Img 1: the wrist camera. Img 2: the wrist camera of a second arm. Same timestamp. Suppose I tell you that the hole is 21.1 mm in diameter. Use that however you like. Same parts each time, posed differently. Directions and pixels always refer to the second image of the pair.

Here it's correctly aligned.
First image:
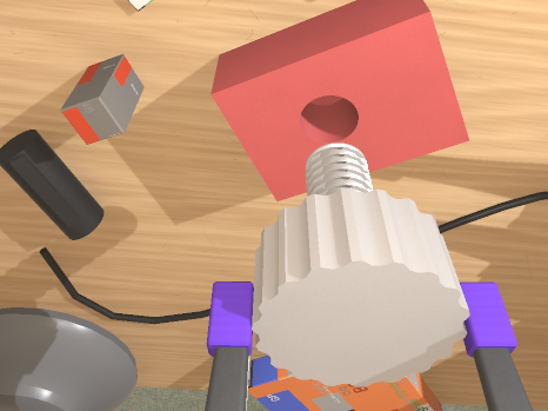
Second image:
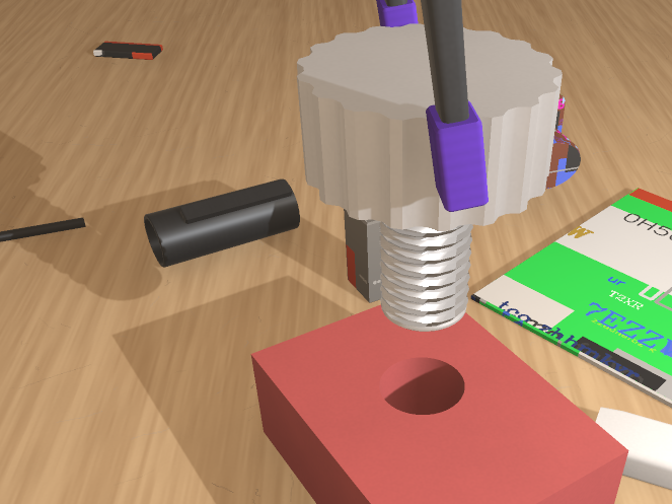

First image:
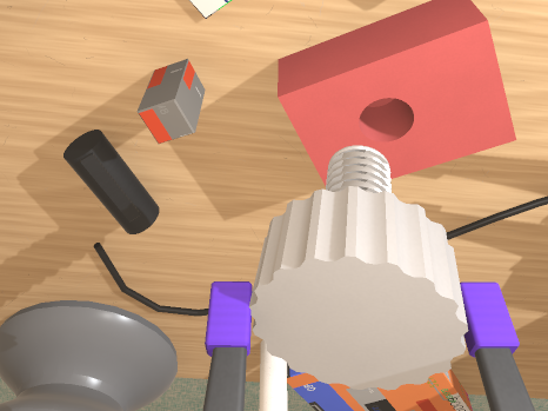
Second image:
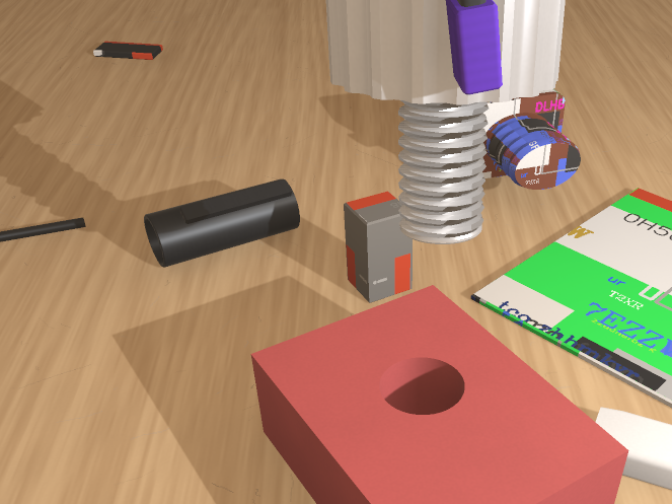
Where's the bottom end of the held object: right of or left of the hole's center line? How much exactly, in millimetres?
Right, 3.3 mm

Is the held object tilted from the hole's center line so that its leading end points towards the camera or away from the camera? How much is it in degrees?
Towards, 9°

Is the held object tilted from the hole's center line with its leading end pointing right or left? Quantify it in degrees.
Right, 1°
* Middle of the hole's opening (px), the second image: (422, 385)
